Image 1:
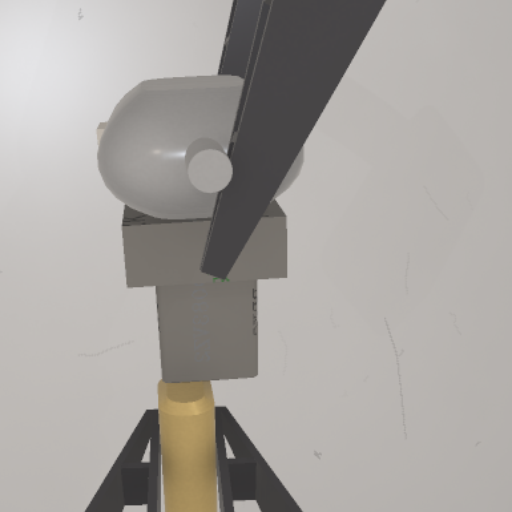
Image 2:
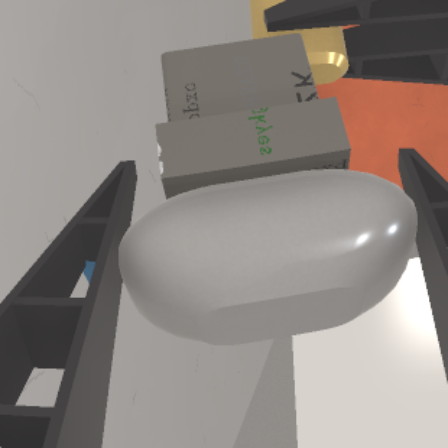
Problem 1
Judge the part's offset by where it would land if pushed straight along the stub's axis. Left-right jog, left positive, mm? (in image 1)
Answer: 5.0 mm

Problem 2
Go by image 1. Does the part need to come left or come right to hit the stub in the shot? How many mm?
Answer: Left, 5.0 mm

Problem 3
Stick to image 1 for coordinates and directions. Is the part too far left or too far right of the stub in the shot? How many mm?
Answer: Right, 5.0 mm

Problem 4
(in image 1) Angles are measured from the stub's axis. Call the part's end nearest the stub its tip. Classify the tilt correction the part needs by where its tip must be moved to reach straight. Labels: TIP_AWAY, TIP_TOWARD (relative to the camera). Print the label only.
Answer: TIP_TOWARD

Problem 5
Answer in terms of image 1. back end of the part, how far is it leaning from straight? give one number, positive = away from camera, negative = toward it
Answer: -6°

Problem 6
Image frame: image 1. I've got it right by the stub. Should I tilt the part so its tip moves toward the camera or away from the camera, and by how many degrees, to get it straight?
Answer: Tip toward the camera, 6°

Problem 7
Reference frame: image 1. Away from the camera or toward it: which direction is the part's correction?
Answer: Toward the camera.
